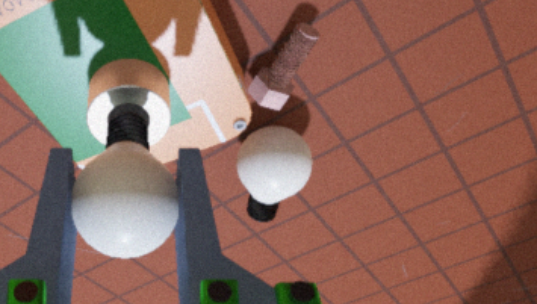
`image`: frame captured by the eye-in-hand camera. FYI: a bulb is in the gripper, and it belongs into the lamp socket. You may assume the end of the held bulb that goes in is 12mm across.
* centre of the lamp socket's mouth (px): [128, 120]
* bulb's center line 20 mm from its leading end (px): [126, 180]
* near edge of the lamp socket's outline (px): [128, 103]
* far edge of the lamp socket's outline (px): [128, 136]
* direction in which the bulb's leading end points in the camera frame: [0.02, -0.74, 0.68]
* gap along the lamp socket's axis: 7.8 mm
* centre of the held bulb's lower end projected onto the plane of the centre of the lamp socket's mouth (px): [128, 109]
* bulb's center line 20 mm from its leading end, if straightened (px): [127, 180]

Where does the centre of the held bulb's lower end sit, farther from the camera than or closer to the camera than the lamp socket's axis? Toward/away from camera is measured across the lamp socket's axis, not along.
closer

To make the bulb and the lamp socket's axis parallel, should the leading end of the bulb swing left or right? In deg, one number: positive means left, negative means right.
+1
